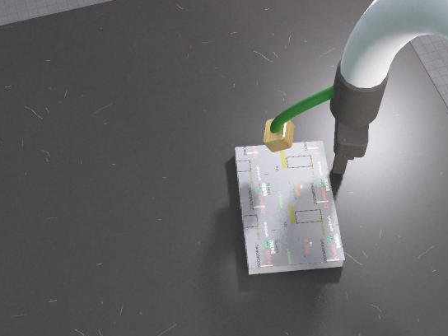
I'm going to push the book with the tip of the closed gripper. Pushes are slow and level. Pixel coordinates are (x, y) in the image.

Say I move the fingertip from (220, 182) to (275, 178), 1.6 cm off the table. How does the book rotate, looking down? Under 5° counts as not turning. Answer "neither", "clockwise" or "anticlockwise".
clockwise
